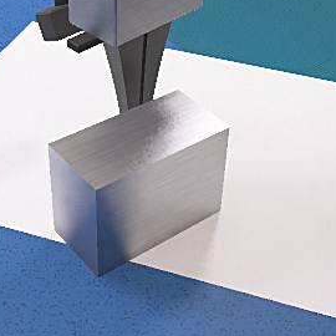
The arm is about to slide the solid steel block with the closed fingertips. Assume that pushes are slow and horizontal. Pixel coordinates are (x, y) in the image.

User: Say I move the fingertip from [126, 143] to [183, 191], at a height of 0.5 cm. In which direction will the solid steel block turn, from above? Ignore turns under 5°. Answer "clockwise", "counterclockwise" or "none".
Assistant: clockwise
